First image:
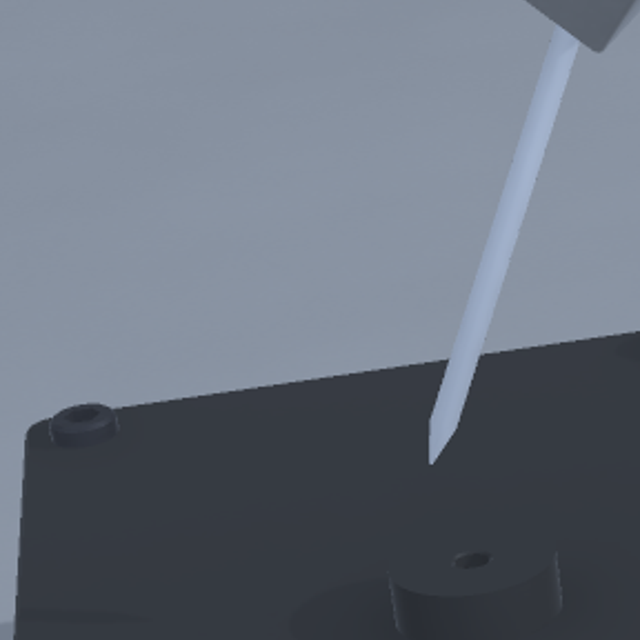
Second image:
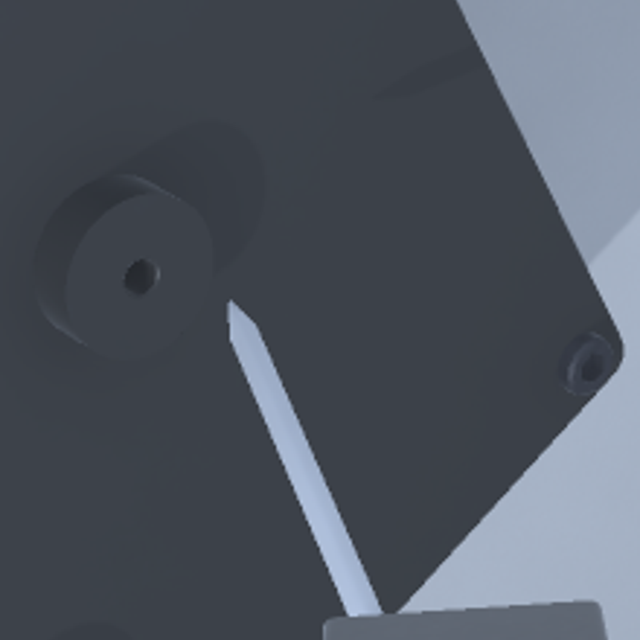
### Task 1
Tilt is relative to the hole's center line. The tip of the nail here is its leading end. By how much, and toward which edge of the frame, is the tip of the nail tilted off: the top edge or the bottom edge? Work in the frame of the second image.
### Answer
27° toward the top edge
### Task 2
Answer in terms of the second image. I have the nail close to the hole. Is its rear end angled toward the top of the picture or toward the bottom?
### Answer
Bottom
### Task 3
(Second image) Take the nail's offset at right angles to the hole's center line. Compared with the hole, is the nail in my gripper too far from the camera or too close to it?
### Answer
It's too far from the camera.
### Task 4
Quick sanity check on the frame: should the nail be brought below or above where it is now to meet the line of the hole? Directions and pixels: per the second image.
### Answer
Below
